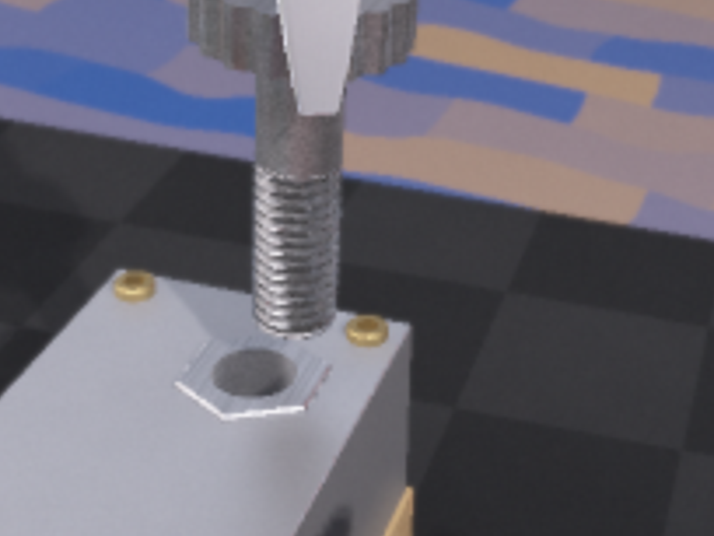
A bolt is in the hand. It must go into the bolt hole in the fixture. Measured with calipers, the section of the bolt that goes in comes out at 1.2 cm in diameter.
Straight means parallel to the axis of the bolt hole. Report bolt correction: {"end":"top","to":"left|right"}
{"end":"top","to":"left"}
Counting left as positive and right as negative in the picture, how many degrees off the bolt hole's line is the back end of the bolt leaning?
-2°
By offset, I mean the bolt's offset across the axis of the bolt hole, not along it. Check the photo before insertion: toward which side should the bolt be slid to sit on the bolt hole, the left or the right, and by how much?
The left, 5.8 mm
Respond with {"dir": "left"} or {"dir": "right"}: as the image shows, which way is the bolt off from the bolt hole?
{"dir": "right"}
